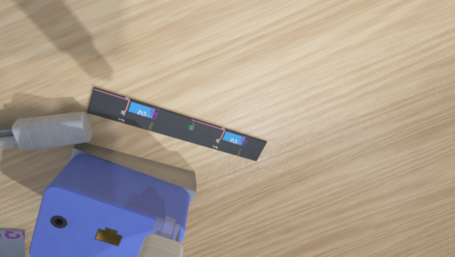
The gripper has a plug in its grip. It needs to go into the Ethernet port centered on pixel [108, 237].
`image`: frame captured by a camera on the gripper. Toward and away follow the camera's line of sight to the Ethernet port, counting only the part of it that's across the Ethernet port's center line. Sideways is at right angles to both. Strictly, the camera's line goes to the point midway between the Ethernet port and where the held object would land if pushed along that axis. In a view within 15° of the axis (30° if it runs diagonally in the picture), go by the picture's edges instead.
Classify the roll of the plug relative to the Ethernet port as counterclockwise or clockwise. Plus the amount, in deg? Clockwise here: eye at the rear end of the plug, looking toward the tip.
Counterclockwise, 1 deg
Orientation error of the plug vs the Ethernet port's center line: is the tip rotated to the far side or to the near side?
Far side
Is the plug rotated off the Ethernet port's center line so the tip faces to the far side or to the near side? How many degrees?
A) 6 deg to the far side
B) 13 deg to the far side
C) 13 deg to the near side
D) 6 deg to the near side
A
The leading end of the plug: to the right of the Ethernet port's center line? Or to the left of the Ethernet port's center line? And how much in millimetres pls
Right, 25.2 mm
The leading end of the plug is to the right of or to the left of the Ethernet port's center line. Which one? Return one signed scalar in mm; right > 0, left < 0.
+25.2
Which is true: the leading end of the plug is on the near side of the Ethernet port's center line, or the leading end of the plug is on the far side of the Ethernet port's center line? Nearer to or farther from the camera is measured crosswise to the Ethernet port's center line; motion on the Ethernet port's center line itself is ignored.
Near side
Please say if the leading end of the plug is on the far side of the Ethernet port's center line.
No
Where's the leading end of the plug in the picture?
[167, 226]
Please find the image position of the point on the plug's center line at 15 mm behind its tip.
[161, 248]
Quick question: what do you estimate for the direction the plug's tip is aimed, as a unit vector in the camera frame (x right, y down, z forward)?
[-0.04, -0.31, 0.95]
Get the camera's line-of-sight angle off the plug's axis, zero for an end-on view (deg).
37 deg
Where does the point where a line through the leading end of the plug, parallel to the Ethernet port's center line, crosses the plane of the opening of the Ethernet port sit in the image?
[171, 207]
